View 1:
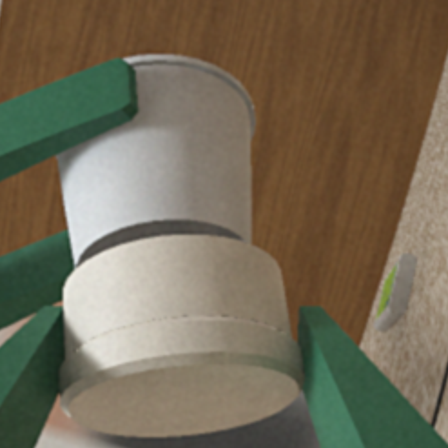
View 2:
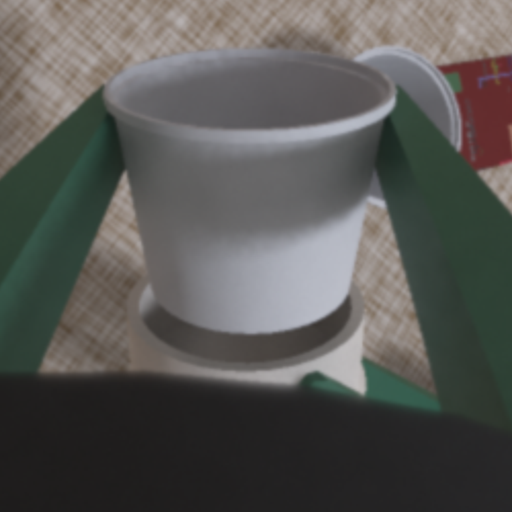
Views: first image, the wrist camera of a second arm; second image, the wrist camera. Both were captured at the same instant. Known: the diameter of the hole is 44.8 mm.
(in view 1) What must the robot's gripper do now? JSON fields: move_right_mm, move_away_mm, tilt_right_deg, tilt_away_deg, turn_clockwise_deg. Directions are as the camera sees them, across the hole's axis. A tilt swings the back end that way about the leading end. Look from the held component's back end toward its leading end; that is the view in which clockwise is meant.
{"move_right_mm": 1.5, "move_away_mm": 0.3, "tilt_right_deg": 0, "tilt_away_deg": 0, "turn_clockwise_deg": 0}
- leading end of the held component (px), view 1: (164, 266)
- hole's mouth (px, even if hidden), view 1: (173, 291)
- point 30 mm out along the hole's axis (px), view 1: (163, 183)
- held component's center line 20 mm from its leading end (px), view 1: (157, 195)
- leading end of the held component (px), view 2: (250, 278)
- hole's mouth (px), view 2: (245, 301)
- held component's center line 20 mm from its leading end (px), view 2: (250, 189)
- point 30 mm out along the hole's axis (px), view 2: (245, 170)
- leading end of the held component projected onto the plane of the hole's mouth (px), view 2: (250, 304)
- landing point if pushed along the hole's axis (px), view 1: (166, 291)
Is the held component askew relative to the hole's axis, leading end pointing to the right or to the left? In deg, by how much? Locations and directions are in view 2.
0°
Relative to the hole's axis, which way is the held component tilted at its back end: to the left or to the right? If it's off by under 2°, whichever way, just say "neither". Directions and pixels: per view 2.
neither
